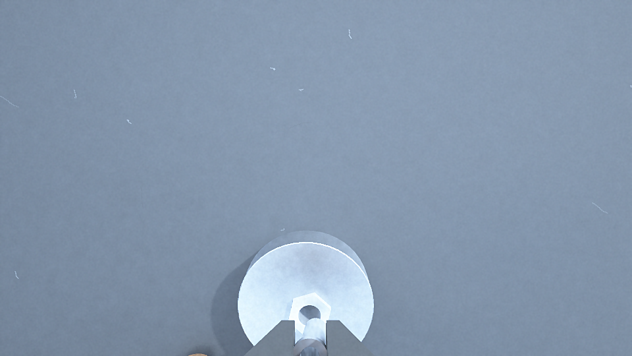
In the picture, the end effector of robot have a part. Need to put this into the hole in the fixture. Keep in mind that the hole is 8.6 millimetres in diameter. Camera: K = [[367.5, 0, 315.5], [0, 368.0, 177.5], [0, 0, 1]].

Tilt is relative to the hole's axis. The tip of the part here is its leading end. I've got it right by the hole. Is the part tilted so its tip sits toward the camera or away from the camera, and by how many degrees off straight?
Tip away from the camera, 11°

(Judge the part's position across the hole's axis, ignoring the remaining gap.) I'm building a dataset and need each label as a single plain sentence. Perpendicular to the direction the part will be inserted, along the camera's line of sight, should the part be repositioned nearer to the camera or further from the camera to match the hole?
It should be repositioned nearer to the camera.

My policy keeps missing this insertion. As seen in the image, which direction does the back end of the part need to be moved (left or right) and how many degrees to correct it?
Right, 5 degrees

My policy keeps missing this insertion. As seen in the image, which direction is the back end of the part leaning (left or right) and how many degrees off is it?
Left, 5 degrees

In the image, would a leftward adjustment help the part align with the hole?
Yes

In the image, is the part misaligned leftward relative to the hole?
No
